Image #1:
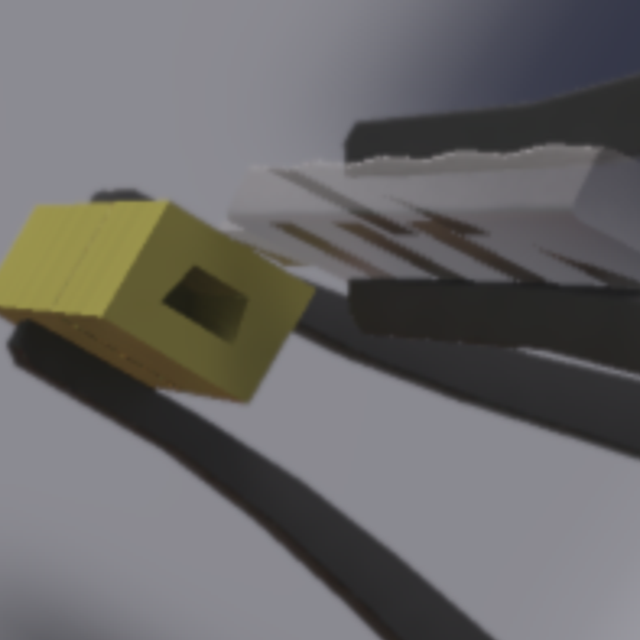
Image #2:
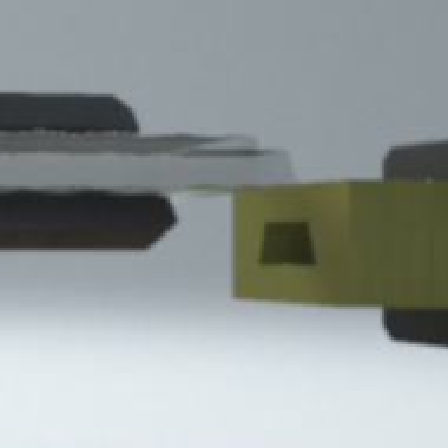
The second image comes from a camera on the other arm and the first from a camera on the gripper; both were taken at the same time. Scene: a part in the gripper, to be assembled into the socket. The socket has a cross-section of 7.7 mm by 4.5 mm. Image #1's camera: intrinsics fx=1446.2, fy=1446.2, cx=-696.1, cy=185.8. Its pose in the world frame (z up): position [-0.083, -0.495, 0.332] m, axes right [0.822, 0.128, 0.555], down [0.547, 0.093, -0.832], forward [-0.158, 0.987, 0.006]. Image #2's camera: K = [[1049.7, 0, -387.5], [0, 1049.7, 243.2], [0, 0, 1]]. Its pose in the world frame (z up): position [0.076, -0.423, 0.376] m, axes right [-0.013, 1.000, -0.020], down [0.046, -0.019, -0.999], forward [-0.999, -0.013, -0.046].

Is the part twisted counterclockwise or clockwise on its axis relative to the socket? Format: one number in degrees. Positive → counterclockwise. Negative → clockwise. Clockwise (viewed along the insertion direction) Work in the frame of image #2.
+4

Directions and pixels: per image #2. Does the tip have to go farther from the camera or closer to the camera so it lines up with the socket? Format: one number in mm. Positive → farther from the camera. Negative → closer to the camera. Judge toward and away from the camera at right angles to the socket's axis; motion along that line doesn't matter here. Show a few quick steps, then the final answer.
Image #2: tip at [272, 171], socket at [286, 243]
Image #1: tip at [254, 229], socket at [209, 302]
Let g be the gap along the axis, d the offset away from image #2's camera, and s the offset downward in image #2
s ≈ -7.4 mm
In image #2 it looks 1.1 mm out along the axis: 0.76 g + 0.65 d + 0.02 s = 1.1
In image #1 it looks 3.1 mm out along the axis: 0.54 g - 0.74 d - 0.41 s = 3.1
Solving: g = 1.1 mm, d = 0.7 mm
Answer: -0.7

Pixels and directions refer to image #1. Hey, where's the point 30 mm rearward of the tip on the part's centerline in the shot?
[546, 228]

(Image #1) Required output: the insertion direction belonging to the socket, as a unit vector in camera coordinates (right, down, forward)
[-0.01, 0.03, 1.00]

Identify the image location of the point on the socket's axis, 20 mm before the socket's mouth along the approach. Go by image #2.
[103, 243]

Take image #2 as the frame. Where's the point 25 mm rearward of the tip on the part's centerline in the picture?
[43, 169]

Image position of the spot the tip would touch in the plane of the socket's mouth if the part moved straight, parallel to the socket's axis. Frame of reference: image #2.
[283, 171]

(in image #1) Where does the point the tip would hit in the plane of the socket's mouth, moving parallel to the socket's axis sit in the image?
[246, 229]

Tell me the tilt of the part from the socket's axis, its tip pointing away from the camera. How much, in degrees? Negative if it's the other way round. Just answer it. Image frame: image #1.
0

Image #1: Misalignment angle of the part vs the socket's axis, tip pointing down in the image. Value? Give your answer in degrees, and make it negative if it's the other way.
0
